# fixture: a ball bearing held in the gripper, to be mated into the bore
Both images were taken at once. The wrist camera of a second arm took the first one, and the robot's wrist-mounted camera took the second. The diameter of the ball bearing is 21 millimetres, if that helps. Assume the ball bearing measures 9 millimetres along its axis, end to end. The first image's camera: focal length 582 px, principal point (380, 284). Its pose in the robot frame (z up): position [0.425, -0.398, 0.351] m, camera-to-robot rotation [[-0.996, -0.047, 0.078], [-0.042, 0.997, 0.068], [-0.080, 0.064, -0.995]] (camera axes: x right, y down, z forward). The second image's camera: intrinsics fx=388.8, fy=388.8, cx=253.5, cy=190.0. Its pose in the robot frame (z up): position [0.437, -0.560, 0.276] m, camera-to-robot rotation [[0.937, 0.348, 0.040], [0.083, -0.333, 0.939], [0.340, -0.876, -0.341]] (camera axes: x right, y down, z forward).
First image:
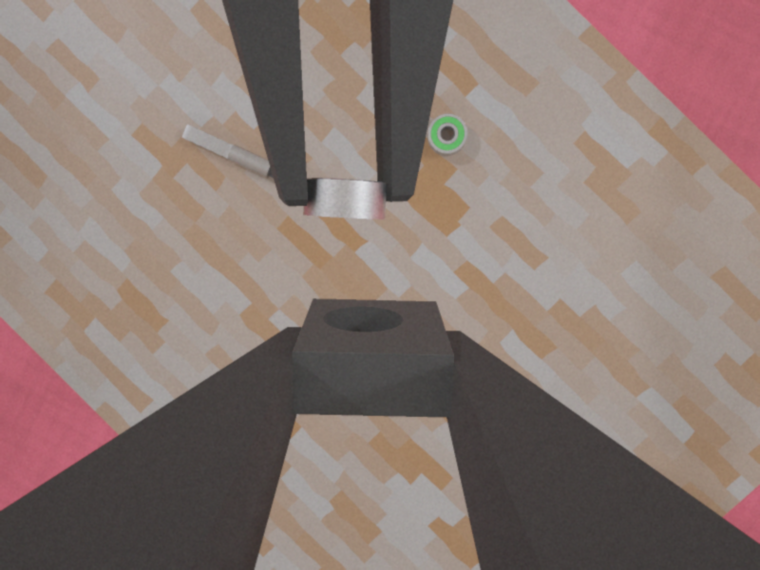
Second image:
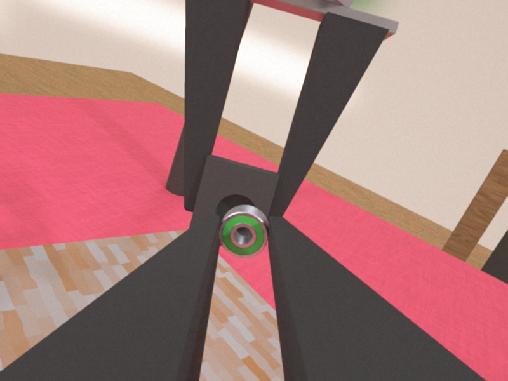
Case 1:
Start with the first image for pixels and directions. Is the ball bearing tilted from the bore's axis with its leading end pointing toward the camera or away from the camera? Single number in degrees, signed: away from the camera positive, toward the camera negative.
-8

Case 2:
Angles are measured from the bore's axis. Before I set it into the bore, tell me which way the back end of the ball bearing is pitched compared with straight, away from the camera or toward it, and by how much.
Away from the camera by 8°

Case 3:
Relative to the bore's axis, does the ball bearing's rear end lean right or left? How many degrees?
right, 2°

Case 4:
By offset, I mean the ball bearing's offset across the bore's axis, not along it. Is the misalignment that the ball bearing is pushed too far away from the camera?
No

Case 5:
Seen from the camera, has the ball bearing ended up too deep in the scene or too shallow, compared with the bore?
Too shallow
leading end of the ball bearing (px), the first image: (344, 217)
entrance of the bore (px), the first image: (363, 318)
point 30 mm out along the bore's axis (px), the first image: (365, 208)
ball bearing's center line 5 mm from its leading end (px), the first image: (345, 197)
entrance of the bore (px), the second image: (236, 215)
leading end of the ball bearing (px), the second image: (245, 227)
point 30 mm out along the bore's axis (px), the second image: (231, 230)
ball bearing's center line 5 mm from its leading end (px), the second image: (244, 232)
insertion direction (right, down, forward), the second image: [0.01, -0.15, 0.99]
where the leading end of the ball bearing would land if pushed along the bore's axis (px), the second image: (247, 214)
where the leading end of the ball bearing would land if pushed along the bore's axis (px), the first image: (343, 320)

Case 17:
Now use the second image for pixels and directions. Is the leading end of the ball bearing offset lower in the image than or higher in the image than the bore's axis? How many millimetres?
higher, 0.6 mm

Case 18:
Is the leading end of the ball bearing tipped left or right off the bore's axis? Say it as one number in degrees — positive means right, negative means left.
4
